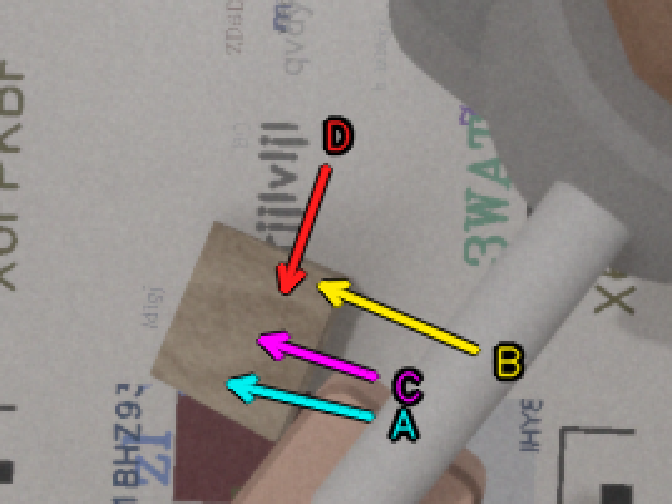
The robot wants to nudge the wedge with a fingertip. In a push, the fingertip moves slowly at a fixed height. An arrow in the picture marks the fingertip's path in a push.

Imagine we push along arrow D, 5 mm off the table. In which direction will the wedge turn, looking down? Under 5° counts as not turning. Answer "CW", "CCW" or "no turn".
no turn

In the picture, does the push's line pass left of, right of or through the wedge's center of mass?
Through it

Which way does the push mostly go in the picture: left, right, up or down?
down
